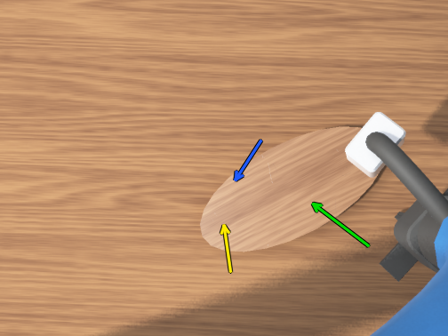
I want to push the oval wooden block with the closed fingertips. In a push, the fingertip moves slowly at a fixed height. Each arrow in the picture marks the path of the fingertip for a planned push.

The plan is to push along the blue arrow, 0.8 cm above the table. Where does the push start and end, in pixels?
From (260, 140) to (235, 179)

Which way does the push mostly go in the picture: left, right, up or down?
down

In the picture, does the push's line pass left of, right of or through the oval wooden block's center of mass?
Left of it

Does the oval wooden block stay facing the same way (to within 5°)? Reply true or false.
false
